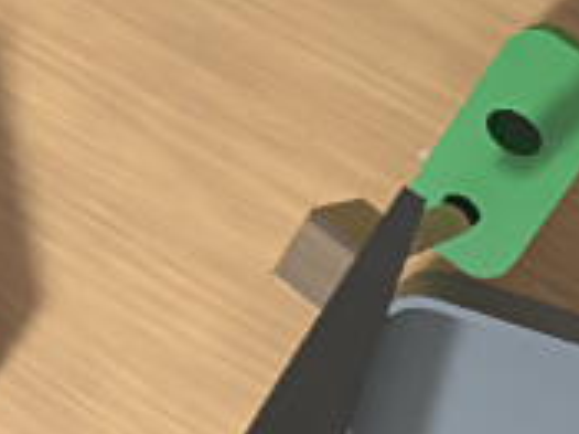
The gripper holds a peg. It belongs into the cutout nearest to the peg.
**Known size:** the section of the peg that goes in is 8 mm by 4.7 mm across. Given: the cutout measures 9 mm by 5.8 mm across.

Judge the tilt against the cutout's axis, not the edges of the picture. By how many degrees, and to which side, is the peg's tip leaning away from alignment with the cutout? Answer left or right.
3 degrees, right
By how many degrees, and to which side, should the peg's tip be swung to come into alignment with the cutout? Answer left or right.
3 degrees, left
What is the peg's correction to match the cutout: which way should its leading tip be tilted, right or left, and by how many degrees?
Left, 3 degrees
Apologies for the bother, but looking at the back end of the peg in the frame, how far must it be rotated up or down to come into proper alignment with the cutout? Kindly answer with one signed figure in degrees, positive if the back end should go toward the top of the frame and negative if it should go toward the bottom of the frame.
-10°
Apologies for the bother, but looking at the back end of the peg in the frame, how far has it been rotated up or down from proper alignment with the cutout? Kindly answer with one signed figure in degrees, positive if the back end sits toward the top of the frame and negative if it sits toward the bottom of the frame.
+10°
